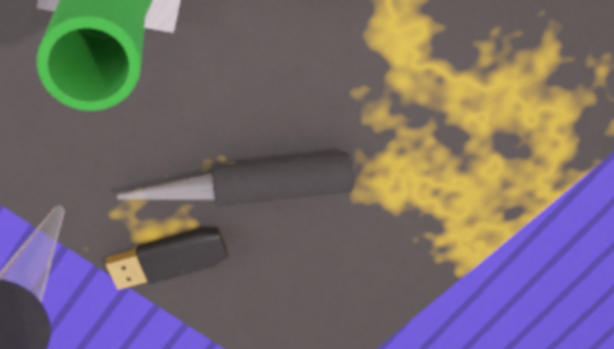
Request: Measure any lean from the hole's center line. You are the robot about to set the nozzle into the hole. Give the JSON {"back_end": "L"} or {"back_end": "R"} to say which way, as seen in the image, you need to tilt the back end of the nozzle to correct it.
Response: {"back_end": "R"}
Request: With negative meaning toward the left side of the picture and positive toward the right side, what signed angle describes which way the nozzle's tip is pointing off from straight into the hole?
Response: +7°
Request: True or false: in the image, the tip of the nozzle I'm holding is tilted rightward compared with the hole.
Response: True
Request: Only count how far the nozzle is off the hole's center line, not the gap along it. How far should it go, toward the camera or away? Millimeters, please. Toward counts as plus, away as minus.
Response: +14.4 mm
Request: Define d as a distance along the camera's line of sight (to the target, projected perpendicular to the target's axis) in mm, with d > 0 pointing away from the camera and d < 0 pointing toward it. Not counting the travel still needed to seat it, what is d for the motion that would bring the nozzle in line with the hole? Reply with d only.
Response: -14.4
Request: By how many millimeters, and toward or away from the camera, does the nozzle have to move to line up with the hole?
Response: 14.4 mm toward the camera.
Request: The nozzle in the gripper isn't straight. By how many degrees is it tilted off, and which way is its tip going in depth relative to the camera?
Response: 9°, tip away from the camera
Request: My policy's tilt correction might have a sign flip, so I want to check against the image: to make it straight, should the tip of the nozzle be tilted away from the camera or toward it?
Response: The tip should be tilted toward the camera.
